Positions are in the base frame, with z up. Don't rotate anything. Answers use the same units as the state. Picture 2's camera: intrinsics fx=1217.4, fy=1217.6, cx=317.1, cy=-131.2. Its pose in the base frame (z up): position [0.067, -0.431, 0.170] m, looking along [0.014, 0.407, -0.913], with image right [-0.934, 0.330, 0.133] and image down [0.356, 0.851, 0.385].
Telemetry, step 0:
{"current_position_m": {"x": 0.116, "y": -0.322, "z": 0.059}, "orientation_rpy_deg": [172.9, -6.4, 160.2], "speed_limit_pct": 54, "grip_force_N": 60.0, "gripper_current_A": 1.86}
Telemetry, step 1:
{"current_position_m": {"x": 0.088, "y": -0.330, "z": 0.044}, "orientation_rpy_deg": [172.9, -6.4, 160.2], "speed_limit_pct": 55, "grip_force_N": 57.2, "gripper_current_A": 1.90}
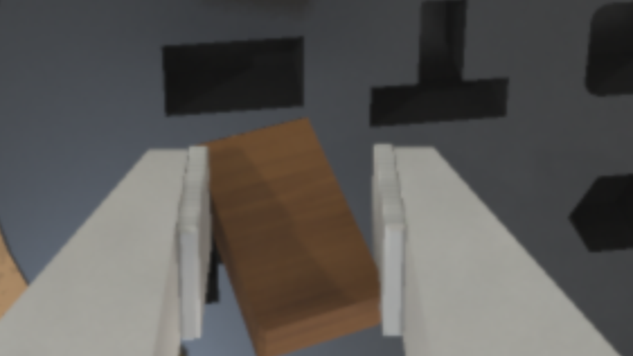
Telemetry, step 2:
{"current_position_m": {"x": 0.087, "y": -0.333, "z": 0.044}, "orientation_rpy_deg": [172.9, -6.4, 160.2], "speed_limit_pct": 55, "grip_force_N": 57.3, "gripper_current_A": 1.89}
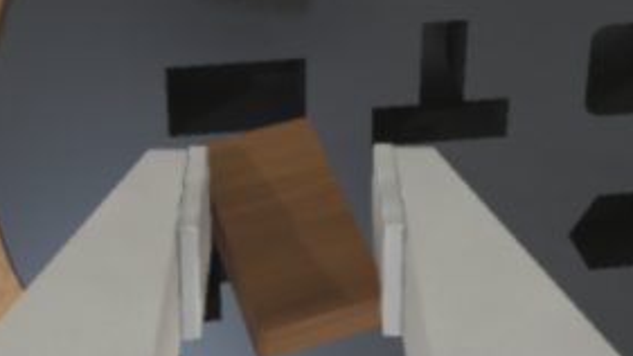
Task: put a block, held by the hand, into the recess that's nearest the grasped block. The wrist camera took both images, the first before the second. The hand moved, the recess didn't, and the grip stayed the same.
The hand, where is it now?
{"x": 0.087, "y": -0.333, "z": 0.044}

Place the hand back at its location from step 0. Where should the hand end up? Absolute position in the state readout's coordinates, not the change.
{"x": 0.116, "y": -0.322, "z": 0.059}

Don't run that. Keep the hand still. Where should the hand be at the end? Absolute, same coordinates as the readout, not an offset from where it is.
{"x": 0.087, "y": -0.333, "z": 0.044}
